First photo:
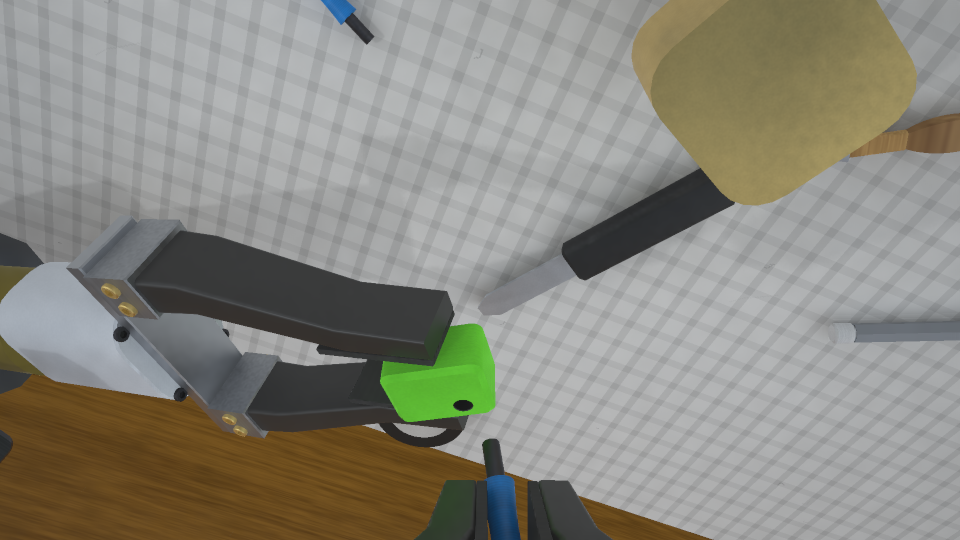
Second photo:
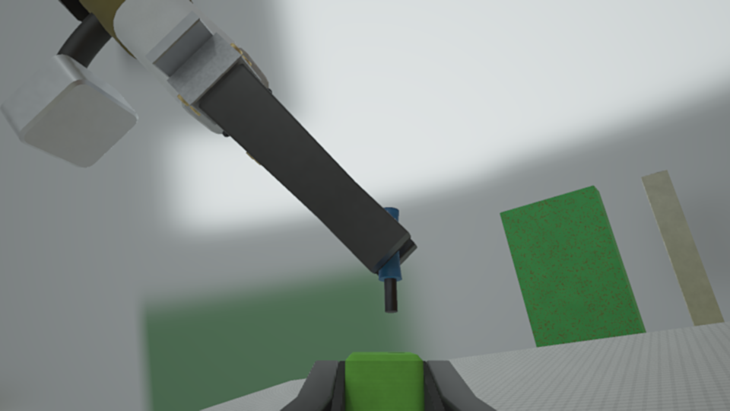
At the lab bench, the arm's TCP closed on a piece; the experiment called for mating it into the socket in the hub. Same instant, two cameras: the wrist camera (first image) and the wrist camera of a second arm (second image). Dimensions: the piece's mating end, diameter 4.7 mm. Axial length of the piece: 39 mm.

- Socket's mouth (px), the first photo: (463, 405)
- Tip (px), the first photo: (490, 443)
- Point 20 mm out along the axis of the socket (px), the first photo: (461, 471)
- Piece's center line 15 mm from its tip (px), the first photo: (499, 496)
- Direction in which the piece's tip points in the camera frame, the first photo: [-0.12, -0.65, 0.75]
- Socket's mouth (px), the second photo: (396, 352)
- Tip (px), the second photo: (391, 311)
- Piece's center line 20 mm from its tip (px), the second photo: (389, 257)
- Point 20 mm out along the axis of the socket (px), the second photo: (395, 290)
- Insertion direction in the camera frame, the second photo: [0.00, 0.96, -0.28]
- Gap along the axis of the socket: 13.4 mm
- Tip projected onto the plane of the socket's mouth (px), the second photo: (391, 351)
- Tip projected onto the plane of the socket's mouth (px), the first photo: (490, 400)
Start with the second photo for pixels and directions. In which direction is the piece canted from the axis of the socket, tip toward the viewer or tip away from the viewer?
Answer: Toward
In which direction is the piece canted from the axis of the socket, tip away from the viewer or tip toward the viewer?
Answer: Toward
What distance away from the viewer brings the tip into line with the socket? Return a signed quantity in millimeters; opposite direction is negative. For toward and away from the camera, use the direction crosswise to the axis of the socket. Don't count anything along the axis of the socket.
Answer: -8.0
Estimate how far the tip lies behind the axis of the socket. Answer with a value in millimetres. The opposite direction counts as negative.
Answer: 8.0
